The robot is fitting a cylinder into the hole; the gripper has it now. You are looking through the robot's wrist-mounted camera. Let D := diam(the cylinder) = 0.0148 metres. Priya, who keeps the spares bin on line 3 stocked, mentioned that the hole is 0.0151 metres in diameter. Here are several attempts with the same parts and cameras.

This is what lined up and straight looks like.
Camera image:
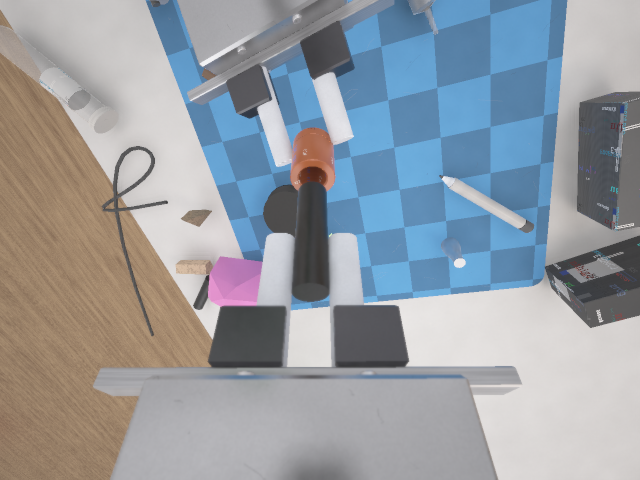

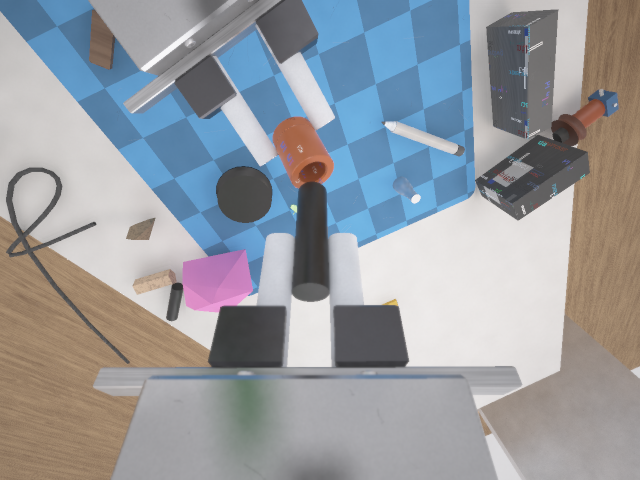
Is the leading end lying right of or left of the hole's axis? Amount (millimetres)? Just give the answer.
left, 5 mm
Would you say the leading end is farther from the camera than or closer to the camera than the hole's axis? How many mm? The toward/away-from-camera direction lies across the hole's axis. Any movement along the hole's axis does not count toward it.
farther, 1 mm
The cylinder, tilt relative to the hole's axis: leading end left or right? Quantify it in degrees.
right, 18°
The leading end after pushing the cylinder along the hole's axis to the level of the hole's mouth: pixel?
(305, 179)

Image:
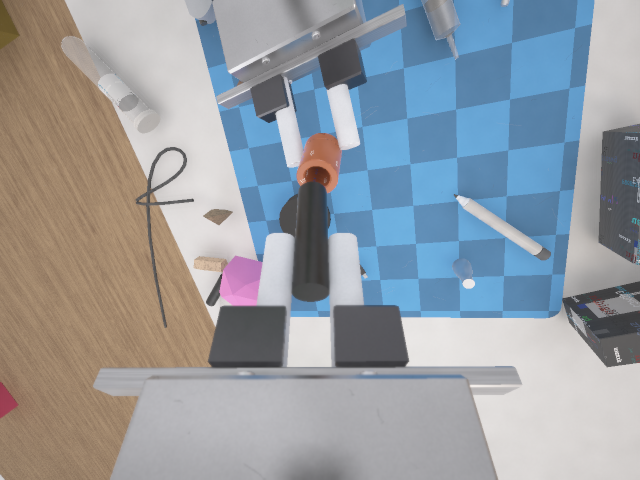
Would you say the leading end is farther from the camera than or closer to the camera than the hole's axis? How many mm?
closer, 6 mm
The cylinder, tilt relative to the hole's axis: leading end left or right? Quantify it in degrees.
left, 8°
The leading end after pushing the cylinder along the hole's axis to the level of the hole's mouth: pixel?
(317, 169)

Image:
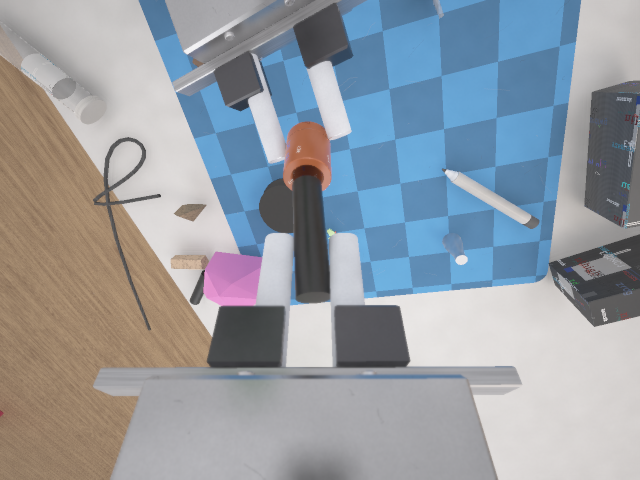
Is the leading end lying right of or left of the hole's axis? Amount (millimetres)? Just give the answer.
0 mm
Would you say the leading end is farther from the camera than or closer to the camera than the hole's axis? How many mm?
farther, 2 mm
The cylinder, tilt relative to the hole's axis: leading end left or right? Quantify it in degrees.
left, 4°
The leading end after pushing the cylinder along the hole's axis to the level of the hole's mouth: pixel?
(307, 181)

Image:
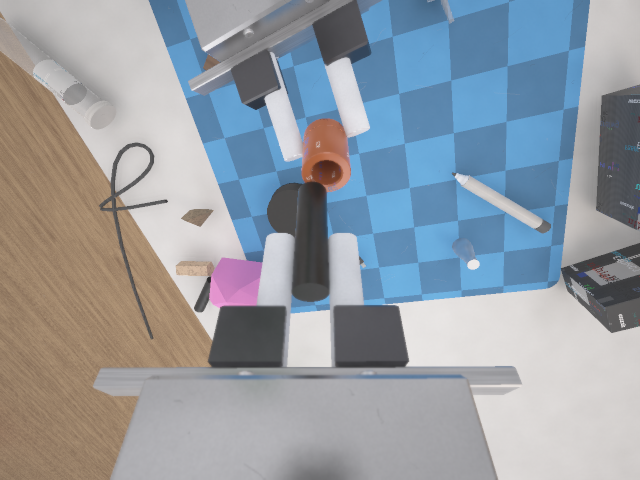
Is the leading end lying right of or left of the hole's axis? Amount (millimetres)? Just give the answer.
left, 7 mm
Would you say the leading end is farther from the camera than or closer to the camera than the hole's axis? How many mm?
farther, 10 mm
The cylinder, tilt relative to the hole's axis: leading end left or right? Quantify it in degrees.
0°
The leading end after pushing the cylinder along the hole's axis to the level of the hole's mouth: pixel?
(312, 190)

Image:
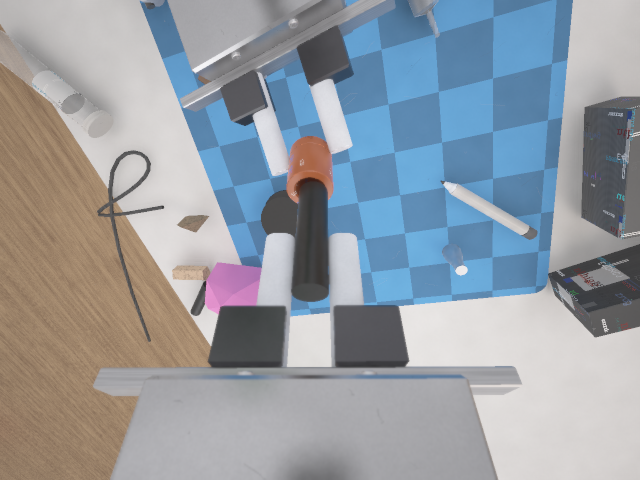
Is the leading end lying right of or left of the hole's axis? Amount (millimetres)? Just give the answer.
right, 2 mm
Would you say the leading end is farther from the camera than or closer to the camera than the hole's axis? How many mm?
0 mm
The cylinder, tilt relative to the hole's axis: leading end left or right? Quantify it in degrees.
right, 1°
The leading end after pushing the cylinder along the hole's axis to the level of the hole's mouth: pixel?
(313, 190)

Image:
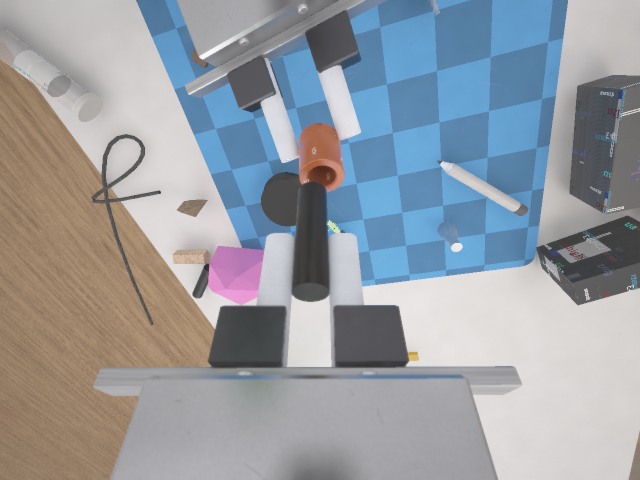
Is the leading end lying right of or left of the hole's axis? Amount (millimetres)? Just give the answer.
left, 5 mm
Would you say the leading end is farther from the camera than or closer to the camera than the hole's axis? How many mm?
0 mm
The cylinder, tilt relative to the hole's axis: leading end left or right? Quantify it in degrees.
right, 2°
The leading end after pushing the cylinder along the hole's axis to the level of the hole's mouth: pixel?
(311, 178)

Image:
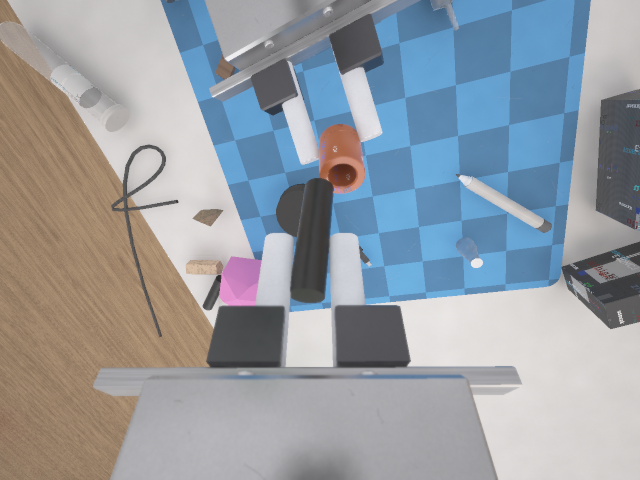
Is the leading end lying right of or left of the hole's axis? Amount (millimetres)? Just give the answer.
left, 12 mm
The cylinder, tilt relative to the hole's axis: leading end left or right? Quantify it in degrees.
right, 5°
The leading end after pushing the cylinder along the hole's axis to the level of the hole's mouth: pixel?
(319, 177)
